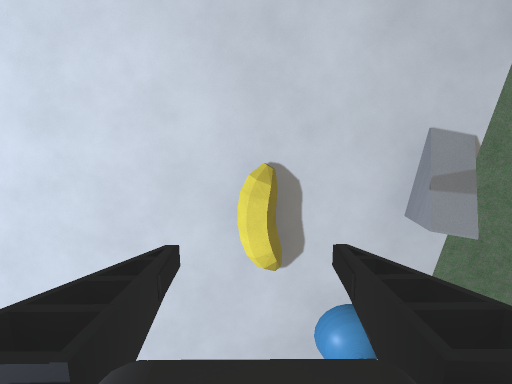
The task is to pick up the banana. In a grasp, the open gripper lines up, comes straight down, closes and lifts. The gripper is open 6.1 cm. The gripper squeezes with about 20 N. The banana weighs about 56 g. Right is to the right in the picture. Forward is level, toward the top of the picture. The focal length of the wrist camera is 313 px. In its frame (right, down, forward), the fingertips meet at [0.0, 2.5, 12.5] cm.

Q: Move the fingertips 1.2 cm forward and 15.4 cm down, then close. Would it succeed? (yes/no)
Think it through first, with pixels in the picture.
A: Open fingertips: [221, 171] and [291, 170]
Their height above the table: 1.5 cm
Way in: clear.
The fingers overlap it by 0.6 cm from their tips.
They only catch its edge, so the first finger pushes it aside.
Answer: no

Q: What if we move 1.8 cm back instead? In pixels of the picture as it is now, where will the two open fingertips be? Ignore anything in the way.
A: [182, 297] and [330, 296]

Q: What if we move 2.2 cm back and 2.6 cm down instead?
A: [194, 275] and [317, 275]

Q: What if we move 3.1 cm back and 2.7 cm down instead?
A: [195, 291] and [316, 290]

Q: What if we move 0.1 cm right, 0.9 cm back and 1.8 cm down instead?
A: [191, 258] and [323, 257]

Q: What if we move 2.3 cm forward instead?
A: [176, 198] and [335, 198]

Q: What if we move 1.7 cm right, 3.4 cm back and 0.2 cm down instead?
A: [225, 329] and [368, 328]

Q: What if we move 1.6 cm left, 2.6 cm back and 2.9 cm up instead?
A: [114, 366] and [300, 365]
